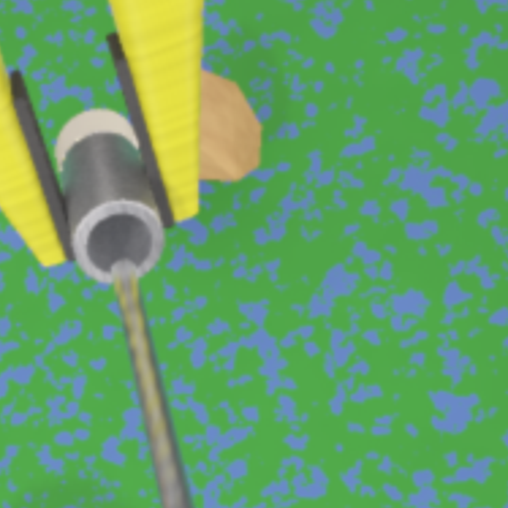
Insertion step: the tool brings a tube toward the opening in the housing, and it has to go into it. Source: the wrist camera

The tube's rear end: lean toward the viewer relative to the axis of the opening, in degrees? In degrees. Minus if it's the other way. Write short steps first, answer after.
If it were straight, the tube would be seen about 26° from end-on
It's seen about 27° from end-on
Its rear end leans 27 - 26 = 1° away from the viewer, so its tip points toward the viewer
Final answer: -1

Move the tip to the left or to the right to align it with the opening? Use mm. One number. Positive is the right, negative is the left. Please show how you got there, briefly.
Tip at [123, 271], opening at [119, 244]
Gap along the axis ≈ 7.1 mm
Pushed straight in, it lands at [118, 252]
Its miss has a component of 2.3 px to the left
Scale that way ≈ 6.21 px/mm
Offset = 2.3 / 6.21 = 0.4 mm
Final answer: 0.4

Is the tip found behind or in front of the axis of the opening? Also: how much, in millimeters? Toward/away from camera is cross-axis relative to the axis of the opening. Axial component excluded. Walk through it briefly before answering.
Tip at [123, 271], opening at [119, 244]
Gap along the axis ≈ 7.1 mm
Pushed straight in, it lands at [118, 252]
Its miss has a component of 7.8 px away from the viewer
Scale that way ≈ 5.52 px/mm
Offset = 7.8 / 5.52 = 1.4 mm
Final answer: Behind, 1.4 mm

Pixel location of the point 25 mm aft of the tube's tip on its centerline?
[140, 346]

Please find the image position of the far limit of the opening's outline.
[126, 272]

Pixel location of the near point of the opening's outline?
[112, 214]
